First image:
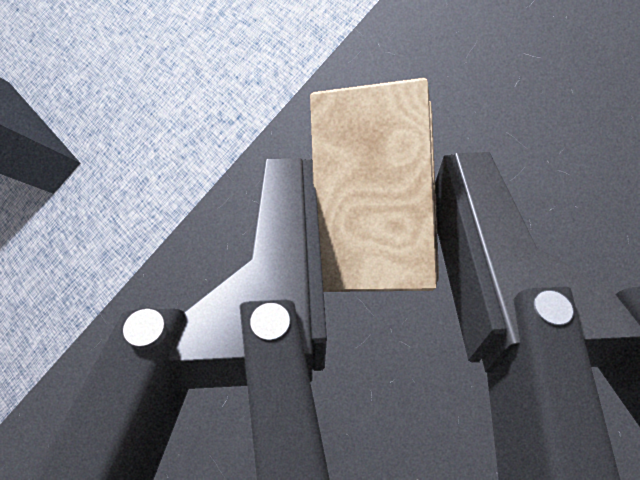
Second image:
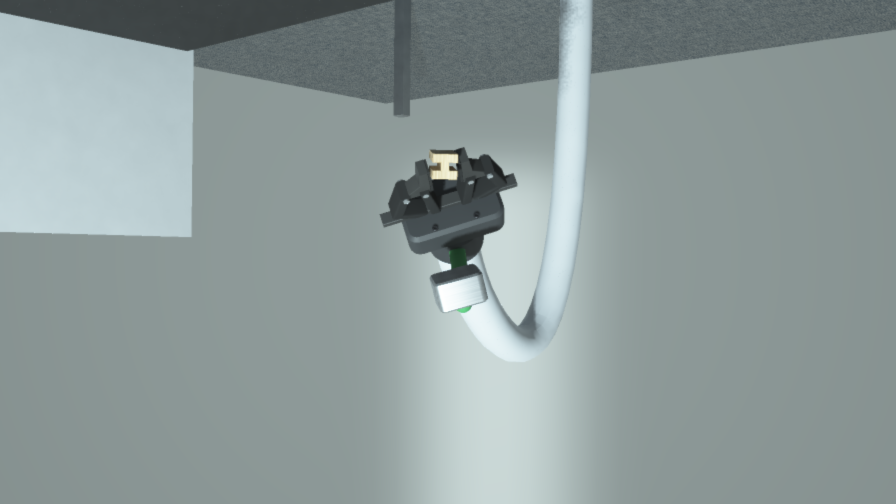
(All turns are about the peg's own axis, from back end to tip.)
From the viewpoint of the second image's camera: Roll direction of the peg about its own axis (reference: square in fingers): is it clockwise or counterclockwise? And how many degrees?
Clockwise, 18 degrees

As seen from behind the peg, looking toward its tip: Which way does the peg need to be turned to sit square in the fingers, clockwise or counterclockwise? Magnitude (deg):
Clockwise, 18 degrees

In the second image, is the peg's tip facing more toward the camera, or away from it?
Toward

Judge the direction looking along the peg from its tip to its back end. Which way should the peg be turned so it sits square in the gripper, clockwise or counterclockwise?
Counterclockwise
